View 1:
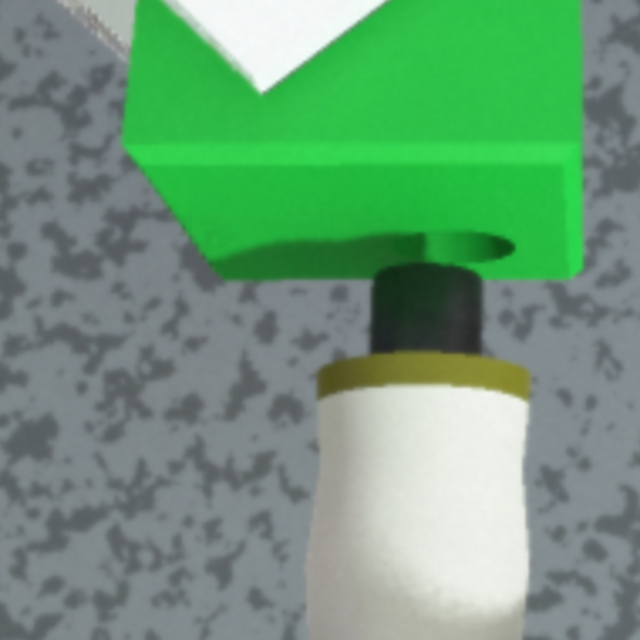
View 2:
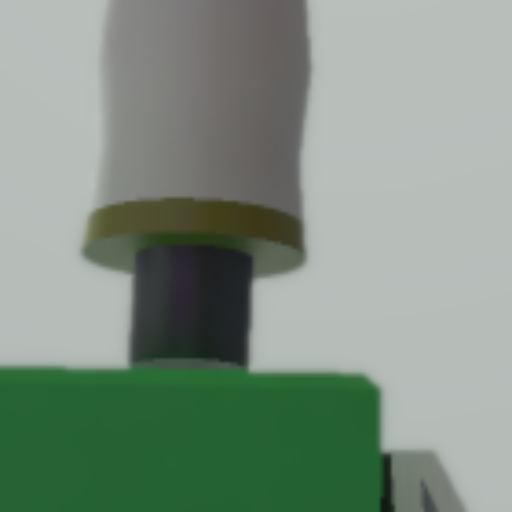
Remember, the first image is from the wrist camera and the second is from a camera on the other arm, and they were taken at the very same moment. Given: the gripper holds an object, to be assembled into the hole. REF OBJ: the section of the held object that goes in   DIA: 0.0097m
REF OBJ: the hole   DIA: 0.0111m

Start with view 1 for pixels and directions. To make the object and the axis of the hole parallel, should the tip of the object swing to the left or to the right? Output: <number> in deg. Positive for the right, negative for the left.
0
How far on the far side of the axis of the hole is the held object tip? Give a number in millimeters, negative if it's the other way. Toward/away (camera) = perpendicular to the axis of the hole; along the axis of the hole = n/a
-3
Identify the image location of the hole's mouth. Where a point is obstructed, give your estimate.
(454, 247)
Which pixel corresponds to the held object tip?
(427, 276)
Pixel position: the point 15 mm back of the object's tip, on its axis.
(421, 451)
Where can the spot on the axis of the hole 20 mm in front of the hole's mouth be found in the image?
(447, 476)
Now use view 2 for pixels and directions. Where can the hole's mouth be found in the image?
(223, 418)
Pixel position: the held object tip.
(188, 368)
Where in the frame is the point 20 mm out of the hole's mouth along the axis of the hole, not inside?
(234, 166)
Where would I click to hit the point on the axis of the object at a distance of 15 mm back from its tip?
(198, 179)
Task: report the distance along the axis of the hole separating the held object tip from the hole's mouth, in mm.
3
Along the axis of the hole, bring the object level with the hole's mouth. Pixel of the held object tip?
(185, 413)
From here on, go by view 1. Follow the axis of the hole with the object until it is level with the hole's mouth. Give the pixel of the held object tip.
(429, 239)
